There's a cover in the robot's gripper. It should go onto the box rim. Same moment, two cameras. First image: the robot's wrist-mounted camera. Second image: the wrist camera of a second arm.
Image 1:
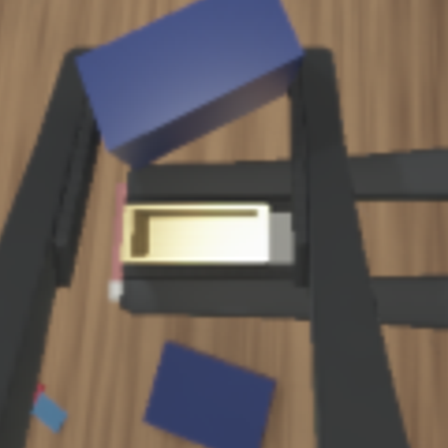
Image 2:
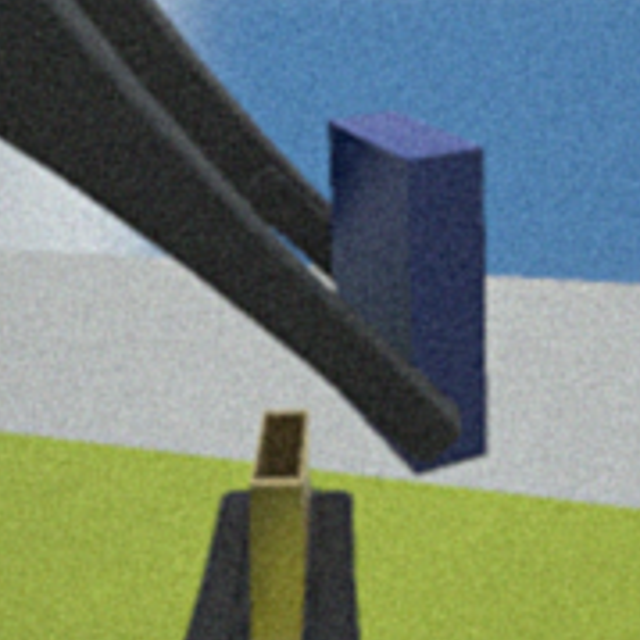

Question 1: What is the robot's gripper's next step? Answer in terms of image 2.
Roll the cover 24° clockwise, as seen from its rear end. Shift the cover 14.3 mm left. Then push it straight on.

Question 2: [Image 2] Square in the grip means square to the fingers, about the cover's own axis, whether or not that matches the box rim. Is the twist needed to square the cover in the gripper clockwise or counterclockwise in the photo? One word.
clockwise

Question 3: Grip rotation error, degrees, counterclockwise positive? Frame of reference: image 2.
+24°

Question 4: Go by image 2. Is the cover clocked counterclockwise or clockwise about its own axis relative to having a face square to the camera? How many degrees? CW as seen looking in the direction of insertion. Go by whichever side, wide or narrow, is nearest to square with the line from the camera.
27° counterclockwise
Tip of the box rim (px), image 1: (195, 233)
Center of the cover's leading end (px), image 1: (199, 95)
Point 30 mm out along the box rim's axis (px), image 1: (176, 220)
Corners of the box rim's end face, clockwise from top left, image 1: (124, 205), (267, 205), (267, 261), (121, 261)
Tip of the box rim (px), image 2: (281, 444)
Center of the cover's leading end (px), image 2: (408, 424)
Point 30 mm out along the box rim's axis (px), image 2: (278, 186)
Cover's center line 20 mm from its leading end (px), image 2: (404, 255)
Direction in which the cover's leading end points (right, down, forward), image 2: [0.03, 0.98, 0.18]
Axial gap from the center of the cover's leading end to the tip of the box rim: 2.5 mm
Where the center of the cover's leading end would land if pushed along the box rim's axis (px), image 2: (408, 445)
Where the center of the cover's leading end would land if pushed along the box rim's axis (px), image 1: (200, 98)

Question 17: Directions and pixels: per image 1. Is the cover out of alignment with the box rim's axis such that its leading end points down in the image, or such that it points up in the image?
Up

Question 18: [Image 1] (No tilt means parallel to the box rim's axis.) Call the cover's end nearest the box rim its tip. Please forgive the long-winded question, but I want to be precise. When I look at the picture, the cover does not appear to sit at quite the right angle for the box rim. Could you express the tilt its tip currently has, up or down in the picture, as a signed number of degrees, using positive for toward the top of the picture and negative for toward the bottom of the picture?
+2°

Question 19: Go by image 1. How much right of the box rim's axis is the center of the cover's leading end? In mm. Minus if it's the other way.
+0.2
